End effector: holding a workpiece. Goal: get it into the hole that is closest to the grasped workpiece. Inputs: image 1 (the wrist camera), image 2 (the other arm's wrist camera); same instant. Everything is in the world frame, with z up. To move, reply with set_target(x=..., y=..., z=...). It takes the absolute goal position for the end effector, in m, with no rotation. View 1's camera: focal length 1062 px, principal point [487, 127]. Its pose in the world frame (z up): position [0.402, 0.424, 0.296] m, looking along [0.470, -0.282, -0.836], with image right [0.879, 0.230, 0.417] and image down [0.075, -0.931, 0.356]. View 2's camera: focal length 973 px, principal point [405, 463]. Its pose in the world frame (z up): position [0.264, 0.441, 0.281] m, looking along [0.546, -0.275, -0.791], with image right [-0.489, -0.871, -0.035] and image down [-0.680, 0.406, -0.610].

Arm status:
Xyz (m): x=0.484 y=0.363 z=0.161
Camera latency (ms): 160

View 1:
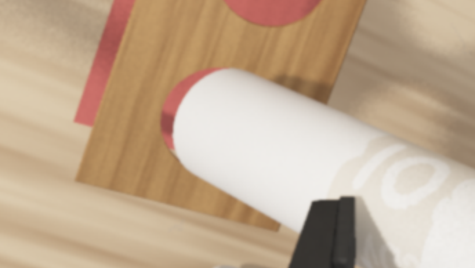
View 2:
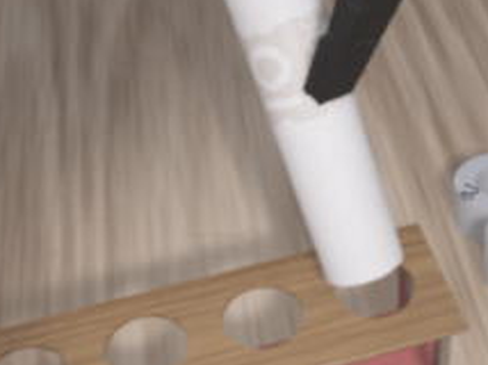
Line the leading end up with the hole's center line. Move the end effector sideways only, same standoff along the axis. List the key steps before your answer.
Now at x=0.484 y=0.363 z=0.161
Move by x=0.001 y=-0.003 z=0.000
x: 0.484 + 0.001 = 0.485
y: 0.363 - 0.003 = 0.360
z: 0.161 + 0.000 = 0.161
Answer: set_target(x=0.485, y=0.360, z=0.161)
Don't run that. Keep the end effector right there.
set_target(x=0.484, y=0.363, z=0.161)
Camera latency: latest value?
160 ms
